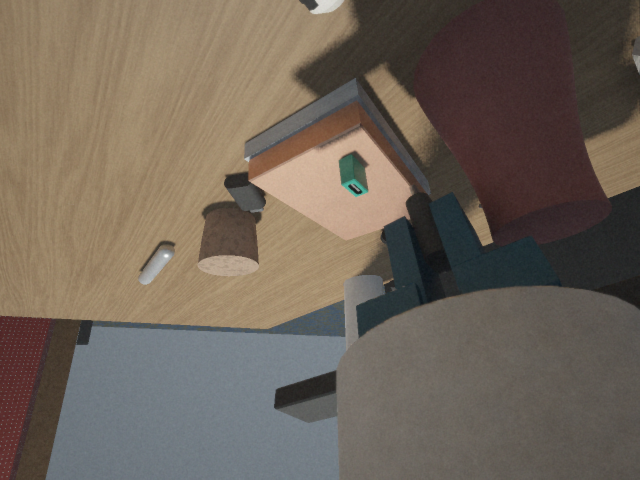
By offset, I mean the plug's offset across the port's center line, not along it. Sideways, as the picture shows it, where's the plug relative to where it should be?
Too far right
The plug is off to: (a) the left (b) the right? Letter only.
b
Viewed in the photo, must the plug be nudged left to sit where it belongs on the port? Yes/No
Yes
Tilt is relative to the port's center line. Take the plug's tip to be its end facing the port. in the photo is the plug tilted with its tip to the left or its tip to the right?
left
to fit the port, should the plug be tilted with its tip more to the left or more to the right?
right
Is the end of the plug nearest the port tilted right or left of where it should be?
left
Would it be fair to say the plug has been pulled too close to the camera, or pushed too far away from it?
pulled
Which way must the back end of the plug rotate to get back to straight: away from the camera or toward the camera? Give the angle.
Away from the camera, 11.7°
